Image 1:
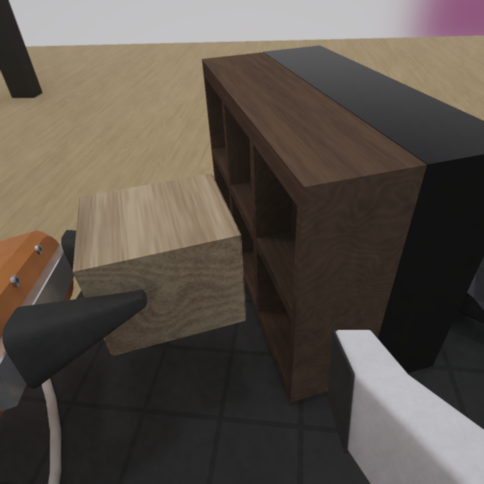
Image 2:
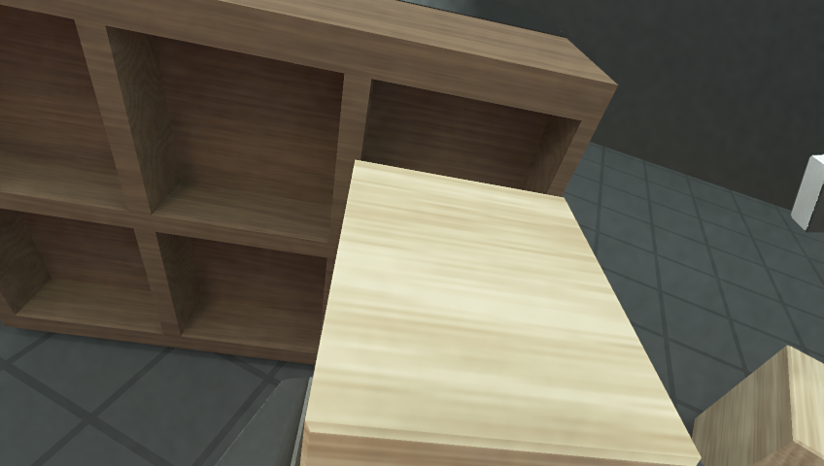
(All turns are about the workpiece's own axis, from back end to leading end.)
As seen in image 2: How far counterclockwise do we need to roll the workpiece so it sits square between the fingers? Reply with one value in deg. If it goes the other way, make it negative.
16
